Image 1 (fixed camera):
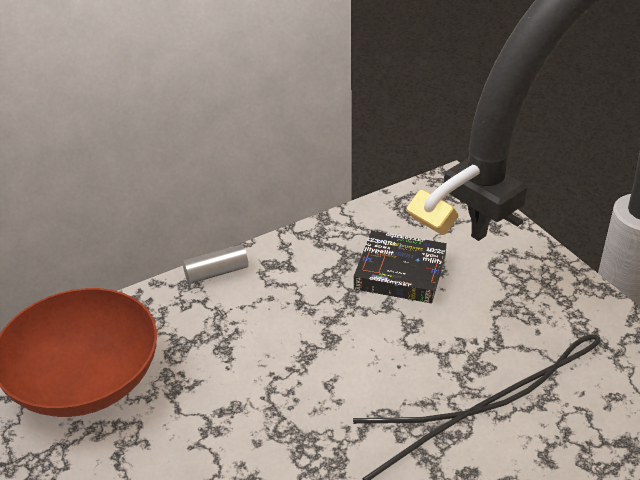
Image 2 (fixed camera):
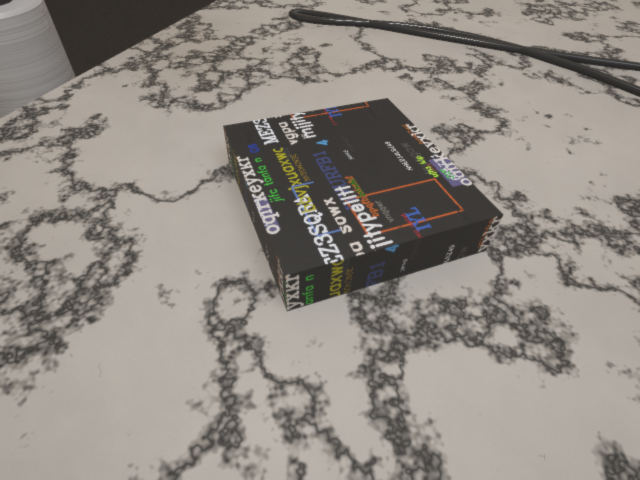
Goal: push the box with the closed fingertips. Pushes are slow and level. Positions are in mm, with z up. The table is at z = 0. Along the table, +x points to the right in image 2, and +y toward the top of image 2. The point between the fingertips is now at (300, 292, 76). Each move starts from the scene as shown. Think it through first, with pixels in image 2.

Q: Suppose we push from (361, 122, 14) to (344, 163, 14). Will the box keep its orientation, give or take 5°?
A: Center of mass: (346, 184)
Path: (392, 325) to (341, 240)
Looking along the push, its line passes 20 mm left of the center of mass.
Pushing on the left turns it clockwise.
Answer: No.

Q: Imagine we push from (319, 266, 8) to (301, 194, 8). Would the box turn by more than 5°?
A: Center of mass: (346, 184)
Path: (294, 124) to (251, 202)
Looking along the push, its line passes 43 mm right of the center of mass.
Pushing on the right turns it counterclockwise.
Answer: Yes
